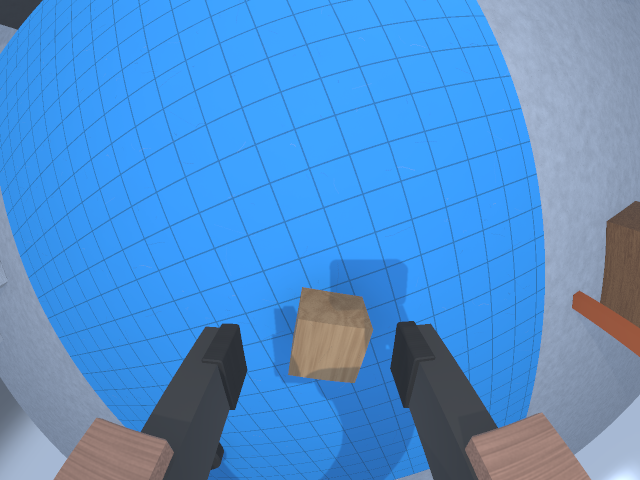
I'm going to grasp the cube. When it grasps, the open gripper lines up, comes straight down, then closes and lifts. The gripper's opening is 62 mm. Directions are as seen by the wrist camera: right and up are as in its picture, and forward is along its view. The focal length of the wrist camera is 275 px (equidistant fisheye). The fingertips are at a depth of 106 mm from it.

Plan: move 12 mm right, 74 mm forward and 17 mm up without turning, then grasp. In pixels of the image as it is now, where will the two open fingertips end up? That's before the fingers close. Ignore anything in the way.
(290, 283) and (383, 281)

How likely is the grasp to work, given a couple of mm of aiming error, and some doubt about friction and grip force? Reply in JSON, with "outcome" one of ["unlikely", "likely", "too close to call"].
{"outcome": "unlikely"}

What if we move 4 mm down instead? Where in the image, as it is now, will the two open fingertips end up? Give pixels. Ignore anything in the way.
(244, 357) and (392, 355)

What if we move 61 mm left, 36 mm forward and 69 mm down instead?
(179, 412) and (270, 423)

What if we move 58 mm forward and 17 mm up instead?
(267, 287) and (370, 285)

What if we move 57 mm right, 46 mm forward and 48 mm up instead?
(364, 235) and (463, 234)
